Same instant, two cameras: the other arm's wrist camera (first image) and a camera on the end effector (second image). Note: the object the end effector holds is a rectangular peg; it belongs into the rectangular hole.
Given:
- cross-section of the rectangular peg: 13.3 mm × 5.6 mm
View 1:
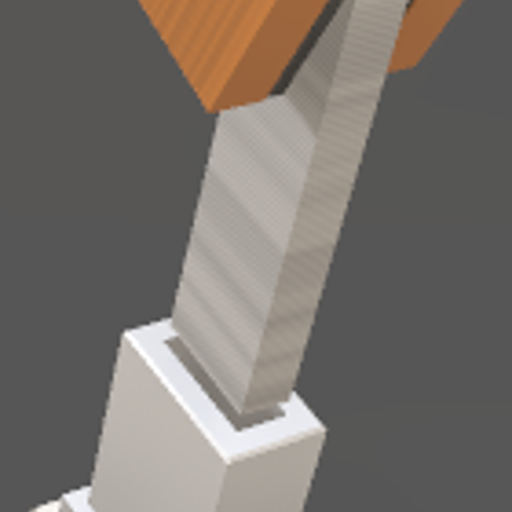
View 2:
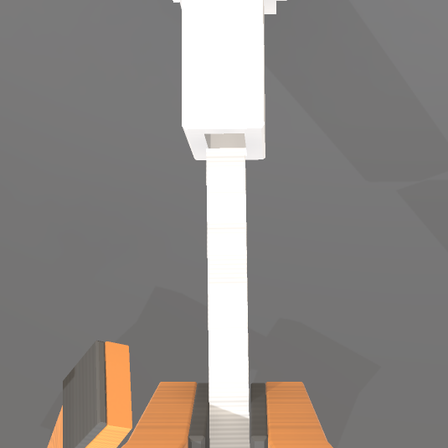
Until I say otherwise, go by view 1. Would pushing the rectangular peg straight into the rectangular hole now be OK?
Yes. It's lined up and straight, so guide it straight in.
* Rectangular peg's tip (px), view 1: [228, 362]
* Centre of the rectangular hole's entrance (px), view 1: [224, 377]
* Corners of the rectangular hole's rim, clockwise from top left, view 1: [163, 340], [212, 325], [287, 415], [237, 432]
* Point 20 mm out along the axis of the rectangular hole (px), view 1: [264, 220]
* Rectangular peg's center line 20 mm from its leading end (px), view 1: [271, 202]
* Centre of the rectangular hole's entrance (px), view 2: [226, 145]
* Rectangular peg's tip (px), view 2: [226, 159]
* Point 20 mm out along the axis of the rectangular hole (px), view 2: [227, 276]
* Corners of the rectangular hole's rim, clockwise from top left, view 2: [204, 133], [244, 133], [247, 156], [210, 156]
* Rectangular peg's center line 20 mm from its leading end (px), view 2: [228, 290]
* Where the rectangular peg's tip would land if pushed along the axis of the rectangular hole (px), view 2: [226, 145]
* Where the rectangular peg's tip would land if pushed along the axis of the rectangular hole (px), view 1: [224, 378]
